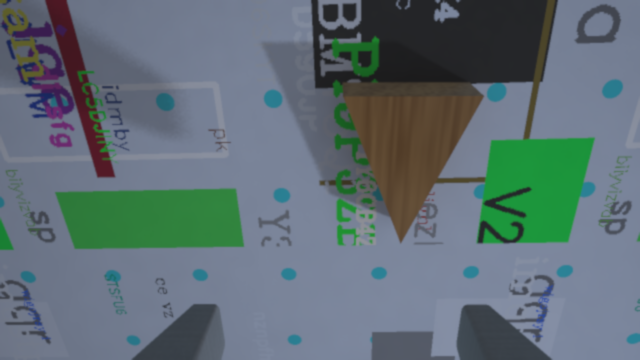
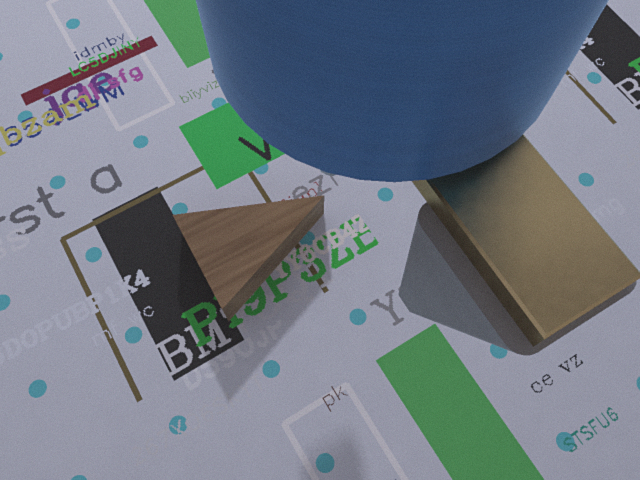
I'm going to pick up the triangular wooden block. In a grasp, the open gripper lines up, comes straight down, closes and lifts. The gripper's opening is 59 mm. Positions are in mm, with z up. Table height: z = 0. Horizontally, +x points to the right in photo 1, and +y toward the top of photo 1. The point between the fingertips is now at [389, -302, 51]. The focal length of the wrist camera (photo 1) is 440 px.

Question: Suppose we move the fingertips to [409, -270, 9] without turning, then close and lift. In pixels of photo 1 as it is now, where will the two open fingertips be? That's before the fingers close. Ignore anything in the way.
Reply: [310, 146] and [508, 144]

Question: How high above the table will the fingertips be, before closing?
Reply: 9 mm

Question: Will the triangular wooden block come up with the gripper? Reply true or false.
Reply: true

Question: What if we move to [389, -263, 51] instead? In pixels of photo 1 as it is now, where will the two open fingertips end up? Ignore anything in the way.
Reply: [203, 187] and [485, 184]

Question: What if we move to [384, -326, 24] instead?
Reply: [232, 319] and [412, 320]

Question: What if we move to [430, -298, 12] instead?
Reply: [373, 231] and [559, 230]
